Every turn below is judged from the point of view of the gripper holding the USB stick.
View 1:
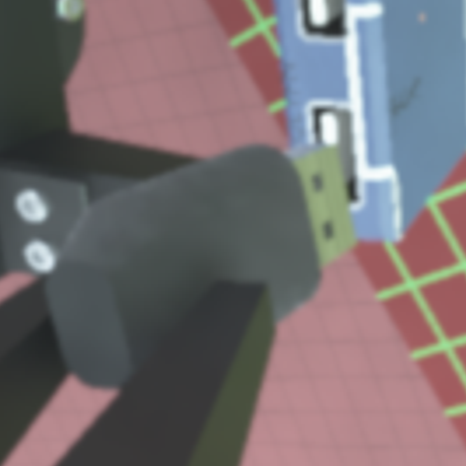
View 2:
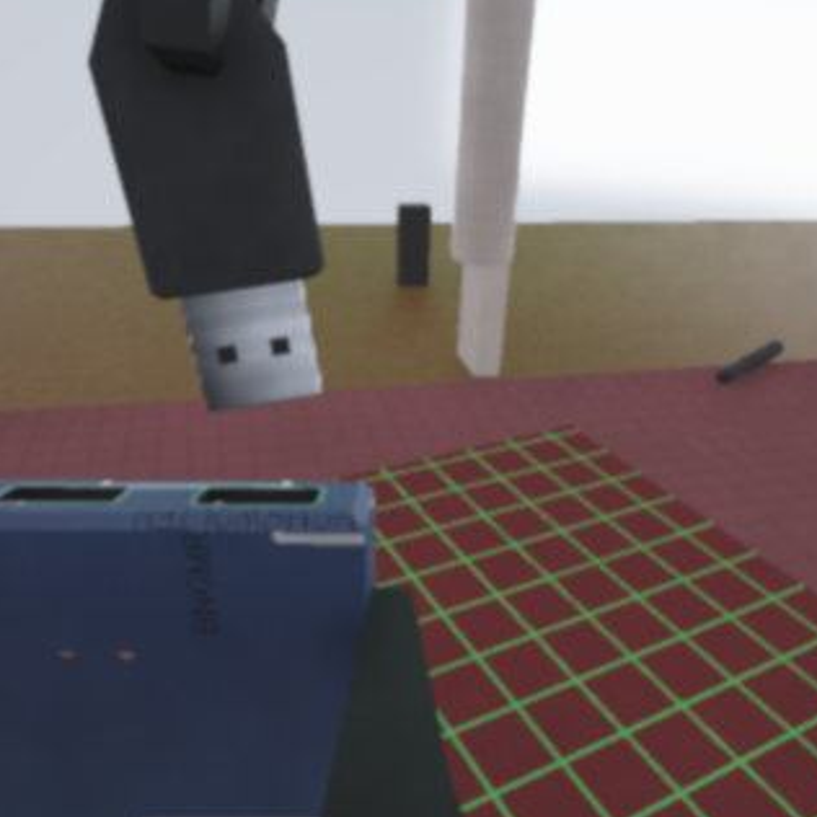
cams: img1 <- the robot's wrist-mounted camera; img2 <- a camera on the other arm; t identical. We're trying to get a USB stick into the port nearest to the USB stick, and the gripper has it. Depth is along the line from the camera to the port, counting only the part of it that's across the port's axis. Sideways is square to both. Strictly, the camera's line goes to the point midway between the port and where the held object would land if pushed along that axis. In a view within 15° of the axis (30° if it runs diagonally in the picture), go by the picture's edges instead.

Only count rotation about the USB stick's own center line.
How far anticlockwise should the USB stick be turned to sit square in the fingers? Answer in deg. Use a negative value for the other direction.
-10
